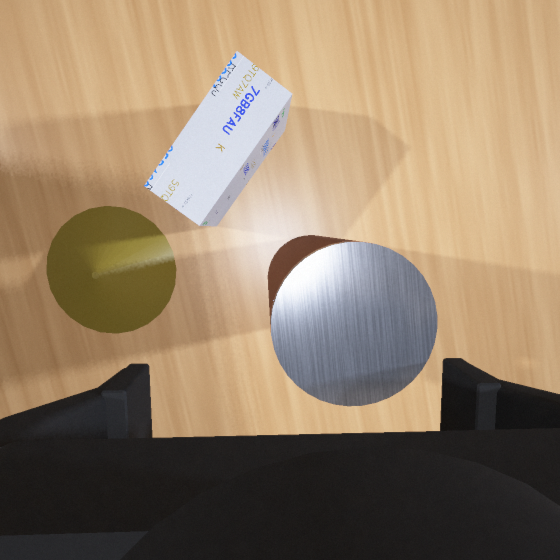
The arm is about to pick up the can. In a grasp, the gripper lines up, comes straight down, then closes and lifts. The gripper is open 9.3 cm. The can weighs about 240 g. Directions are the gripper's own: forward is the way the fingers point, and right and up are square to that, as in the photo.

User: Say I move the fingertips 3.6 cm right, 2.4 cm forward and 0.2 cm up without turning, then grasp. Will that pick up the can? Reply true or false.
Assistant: false
